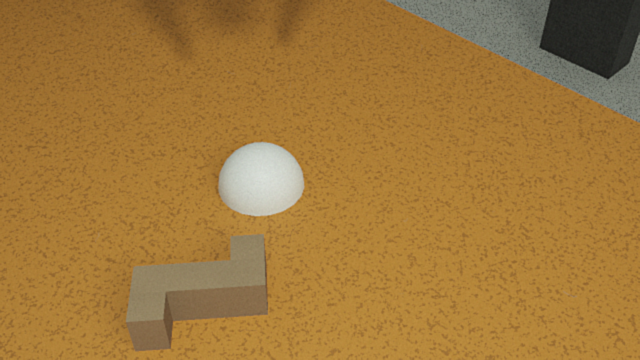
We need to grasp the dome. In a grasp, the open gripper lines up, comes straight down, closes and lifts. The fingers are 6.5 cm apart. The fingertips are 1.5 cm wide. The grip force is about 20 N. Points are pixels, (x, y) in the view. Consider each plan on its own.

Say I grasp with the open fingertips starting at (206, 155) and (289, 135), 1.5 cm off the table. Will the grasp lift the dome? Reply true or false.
false

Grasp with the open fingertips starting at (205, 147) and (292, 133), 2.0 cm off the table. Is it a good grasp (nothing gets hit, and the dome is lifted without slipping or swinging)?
No
